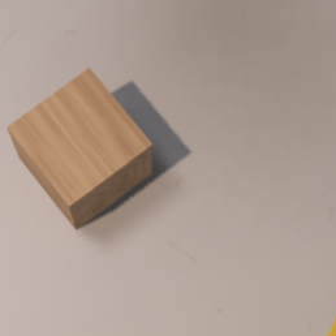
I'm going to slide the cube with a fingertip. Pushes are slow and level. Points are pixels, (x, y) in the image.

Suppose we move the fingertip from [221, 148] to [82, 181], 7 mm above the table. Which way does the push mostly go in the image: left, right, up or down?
left

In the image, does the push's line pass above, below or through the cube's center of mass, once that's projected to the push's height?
Below it

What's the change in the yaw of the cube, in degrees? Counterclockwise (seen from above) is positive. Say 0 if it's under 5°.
-27
